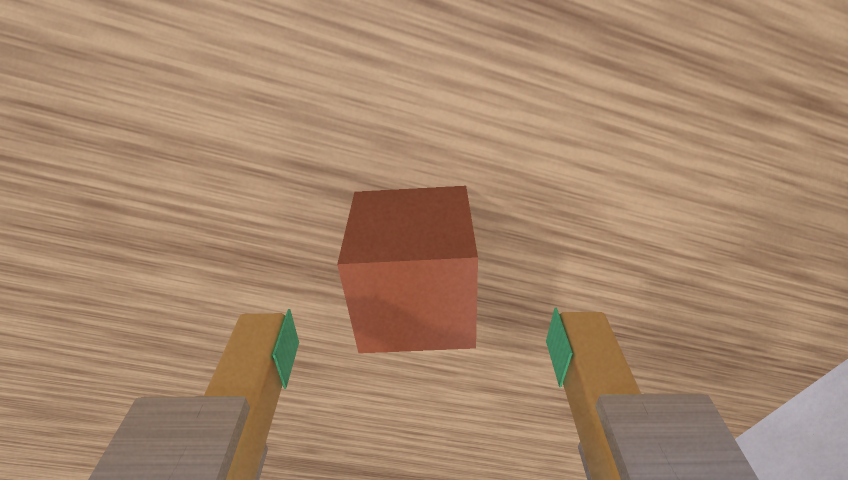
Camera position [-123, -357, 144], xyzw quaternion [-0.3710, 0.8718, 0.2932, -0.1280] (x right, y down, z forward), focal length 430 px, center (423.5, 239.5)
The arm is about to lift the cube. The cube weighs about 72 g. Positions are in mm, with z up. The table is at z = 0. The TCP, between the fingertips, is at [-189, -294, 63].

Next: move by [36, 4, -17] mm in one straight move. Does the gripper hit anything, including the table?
No.

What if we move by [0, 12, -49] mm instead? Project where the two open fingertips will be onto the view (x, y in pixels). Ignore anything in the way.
[305, 242] and [491, 241]

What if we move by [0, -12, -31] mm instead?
[339, 235] and [557, 234]
